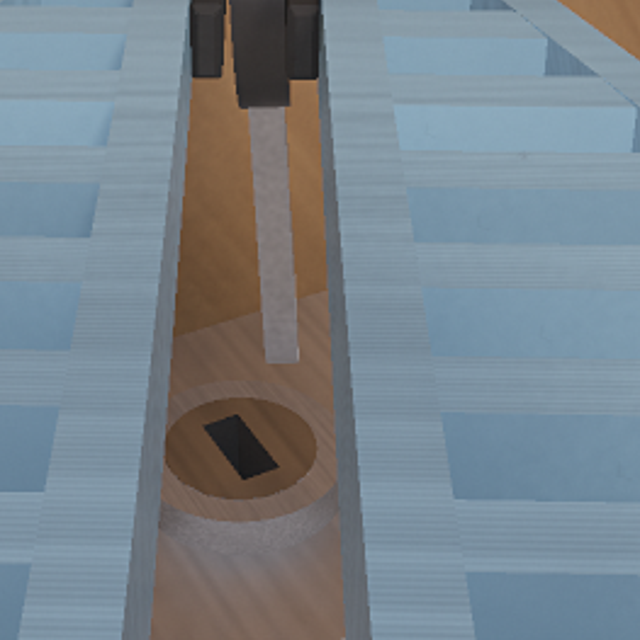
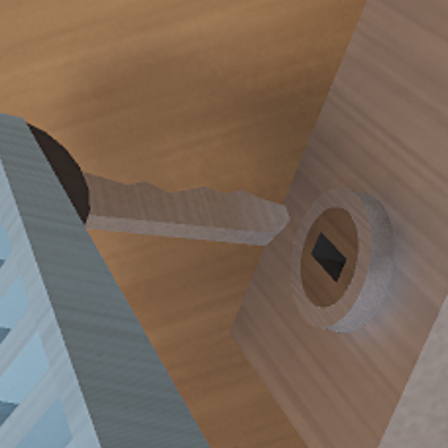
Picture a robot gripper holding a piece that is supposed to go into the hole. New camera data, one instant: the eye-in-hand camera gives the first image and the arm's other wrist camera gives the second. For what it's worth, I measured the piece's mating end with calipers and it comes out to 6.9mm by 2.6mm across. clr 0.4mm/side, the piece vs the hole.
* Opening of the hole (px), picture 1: (240,446)
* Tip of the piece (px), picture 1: (282,354)
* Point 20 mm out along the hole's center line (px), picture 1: (237,243)
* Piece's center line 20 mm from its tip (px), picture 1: (271,160)
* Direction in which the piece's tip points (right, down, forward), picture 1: [0.06, 0.88, 0.48]
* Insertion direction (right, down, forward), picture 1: [0.02, 0.93, 0.36]
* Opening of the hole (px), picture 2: (328,256)
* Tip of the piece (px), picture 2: (282,218)
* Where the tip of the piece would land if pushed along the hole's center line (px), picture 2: (342,233)
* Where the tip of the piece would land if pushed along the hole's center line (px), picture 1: (283,438)

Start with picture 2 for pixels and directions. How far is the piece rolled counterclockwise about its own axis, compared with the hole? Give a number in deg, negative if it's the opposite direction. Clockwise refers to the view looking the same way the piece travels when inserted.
-28

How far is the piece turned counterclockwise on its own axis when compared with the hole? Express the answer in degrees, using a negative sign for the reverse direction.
-28

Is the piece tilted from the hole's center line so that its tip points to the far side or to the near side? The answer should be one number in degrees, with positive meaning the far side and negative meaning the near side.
3

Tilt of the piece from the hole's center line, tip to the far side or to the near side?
Far side

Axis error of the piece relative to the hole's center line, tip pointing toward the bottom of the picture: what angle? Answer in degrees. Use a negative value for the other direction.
-7

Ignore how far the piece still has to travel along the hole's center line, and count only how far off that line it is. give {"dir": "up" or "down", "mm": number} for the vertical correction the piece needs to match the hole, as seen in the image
{"dir": "down", "mm": 3.2}

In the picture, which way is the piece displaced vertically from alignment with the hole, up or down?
Up

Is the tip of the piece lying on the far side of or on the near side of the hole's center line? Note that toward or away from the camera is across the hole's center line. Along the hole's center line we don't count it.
Near side

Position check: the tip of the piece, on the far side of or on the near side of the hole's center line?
Near side

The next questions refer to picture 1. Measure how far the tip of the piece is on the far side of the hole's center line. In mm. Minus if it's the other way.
1.1

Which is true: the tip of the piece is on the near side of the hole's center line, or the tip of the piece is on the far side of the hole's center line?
Far side
